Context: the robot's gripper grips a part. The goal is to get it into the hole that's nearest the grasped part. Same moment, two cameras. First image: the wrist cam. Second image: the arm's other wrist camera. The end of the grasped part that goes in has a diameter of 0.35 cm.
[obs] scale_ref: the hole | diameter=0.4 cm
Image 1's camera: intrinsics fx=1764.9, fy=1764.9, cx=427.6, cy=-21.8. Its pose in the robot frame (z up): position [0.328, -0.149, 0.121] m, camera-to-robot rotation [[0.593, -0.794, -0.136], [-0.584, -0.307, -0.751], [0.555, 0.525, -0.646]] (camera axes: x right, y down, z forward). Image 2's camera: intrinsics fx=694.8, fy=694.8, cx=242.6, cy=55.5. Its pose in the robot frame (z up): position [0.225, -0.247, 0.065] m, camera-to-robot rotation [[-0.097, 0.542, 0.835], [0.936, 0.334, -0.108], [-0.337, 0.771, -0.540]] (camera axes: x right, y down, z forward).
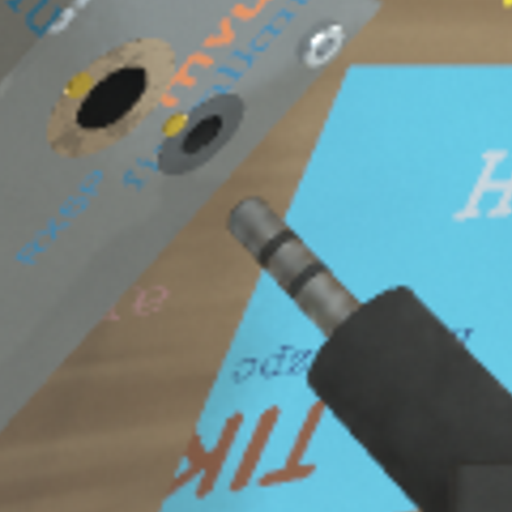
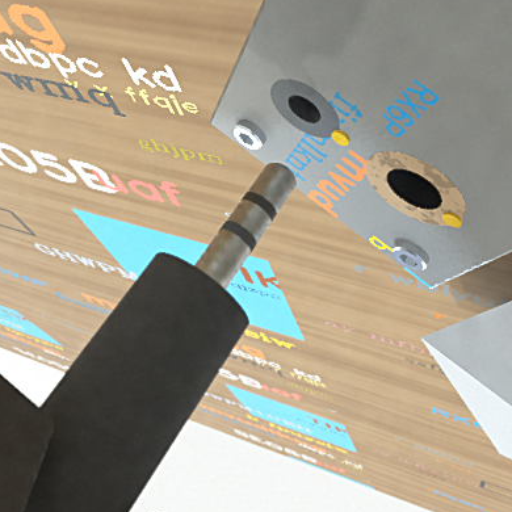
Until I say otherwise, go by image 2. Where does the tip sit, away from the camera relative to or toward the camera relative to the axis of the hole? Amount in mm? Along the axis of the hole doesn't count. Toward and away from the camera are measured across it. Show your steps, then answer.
Image 2: tip at [283, 171], hole at [304, 108]
Image 1: tip at [241, 210], hole at [201, 134]
Let g be the gap along the axis, d the offset away from image 2's camera, and s the offset to the right in image 2
s ≈ 2.0 mm
In image 2 it looks 6.1 mm out along the axis: 0.85 g + 0.52 d - 0.01 s = 6.1
In image 1 it looks -1.6 mm across the axis (right is positive): 0.98 d - 0.21 s = -1.6
Solving: g = 7.9 mm, d = -1.2 mm
Answer: Toward, 1.2 mm
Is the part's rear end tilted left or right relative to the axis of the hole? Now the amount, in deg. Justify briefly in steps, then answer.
Tip at [283, 171]
30 mm back along its center line: [77, 466]
If it were straight, that would be at [74, 463]
The difference has a component of 4.1 px right
At about 13.48 px/mm, that's 4.1 / 13.48 = 0.3 mm
Its rear end leans asin(0.3 / 30) = 1° that way, so its tip points left
Answer: Right, 1°
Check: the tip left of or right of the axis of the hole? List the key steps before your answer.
Tip at [283, 171], hole at [304, 108]
Gap along the axis ≈ 7.9 mm
Pushed straight in, it lands at [323, 115]
Its miss has a component of 19.7 px right
Scale that way ≈ 9.62 px/mm
Offset = 19.7 / 9.62 = 2.0 mm
Answer: Right
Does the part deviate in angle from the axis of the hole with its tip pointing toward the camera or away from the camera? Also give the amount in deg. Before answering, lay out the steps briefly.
If it were straight, the part would be seen about 64° from end-on
It's seen about 64° from end-on
Its rear end leans 64 - 64 = 0°
Answer: 0°
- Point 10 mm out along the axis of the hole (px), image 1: [280, 220]
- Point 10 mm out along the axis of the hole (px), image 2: [252, 178]
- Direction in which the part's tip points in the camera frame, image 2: [0.55, -0.65, 0.52]
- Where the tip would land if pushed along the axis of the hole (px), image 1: [178, 141]
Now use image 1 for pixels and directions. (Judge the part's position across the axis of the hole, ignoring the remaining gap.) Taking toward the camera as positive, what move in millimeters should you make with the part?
-1.7 mm
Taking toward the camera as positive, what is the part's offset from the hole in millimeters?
1.7 mm
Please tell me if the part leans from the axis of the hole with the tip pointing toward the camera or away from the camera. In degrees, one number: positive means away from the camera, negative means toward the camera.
1
